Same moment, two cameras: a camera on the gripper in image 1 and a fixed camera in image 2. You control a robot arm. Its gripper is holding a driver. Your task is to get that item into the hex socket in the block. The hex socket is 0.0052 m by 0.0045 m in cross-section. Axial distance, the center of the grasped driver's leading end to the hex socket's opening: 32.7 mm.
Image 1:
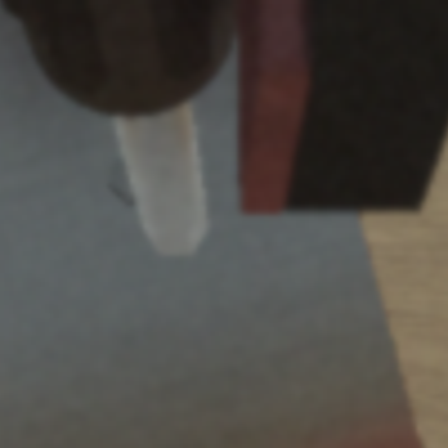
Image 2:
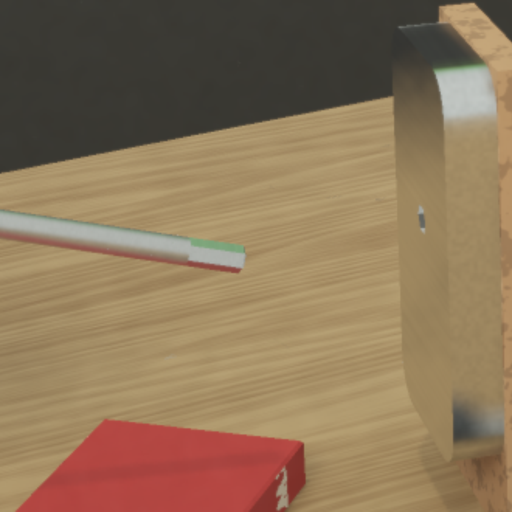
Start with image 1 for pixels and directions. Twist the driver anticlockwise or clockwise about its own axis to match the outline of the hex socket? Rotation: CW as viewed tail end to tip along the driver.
anticlockwise
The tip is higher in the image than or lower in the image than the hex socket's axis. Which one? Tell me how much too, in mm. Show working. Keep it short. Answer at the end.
Tip at [176, 228], hex socket at [135, 178]
Gap along the axis ≈ 32.7 mm
Pushed straight in, it lands at [167, 199]
Its miss has a component of 21.3 px toward the bottom of the picture
Scale that way ≈ 11.09 px/mm
Offset = 21.3 / 11.09 = 1.9 mm
So: lower, 1.9 mm
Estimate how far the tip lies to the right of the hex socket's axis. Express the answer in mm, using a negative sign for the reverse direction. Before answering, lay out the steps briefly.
Tip at [176, 228], hex socket at [135, 178]
Gap along the axis ≈ 32.7 mm
Pushed straight in, it lands at [167, 199]
Its miss has a component of 31.4 px to the right
Scale that way ≈ 11.09 px/mm
Offset = 31.4 / 11.09 = 2.8 mm
So: 2.8
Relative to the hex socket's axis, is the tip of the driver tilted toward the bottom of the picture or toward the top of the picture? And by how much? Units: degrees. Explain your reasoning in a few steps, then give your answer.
Tip at [176, 228]
50 mm back along its center line: [142, 65]
If it were straight, that would be at [197, 296]
The difference has a component of 229.4 px toward the top of the picture
At about 16.79 px/mm, that's 229.4 / 16.79 = 13.7 mm
Its tail end leans asin(13.7 / 50) = 16° that way, so its tip points toward the bottom of the picture
So: down, 16 degrees
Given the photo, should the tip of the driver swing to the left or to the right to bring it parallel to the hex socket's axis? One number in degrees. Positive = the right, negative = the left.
-4
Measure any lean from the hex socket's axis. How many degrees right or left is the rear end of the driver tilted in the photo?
4° left.
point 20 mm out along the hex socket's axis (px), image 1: [138, 193]
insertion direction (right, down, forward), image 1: [0.00, -0.13, 0.99]
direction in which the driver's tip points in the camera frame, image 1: [0.07, 0.15, 0.99]
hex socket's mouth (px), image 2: [421, 219]
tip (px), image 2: [242, 259]
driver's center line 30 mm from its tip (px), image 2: [72, 234]
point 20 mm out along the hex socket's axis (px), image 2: [310, 232]
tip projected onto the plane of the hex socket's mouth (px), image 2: [425, 237]
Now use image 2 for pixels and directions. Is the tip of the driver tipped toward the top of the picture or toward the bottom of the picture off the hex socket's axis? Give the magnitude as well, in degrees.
down, 15 degrees
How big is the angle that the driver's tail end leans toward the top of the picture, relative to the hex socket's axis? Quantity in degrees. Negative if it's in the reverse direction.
15
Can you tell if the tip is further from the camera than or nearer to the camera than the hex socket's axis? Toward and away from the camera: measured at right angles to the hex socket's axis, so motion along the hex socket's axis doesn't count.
nearer
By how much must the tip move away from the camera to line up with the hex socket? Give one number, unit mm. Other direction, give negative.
1.1
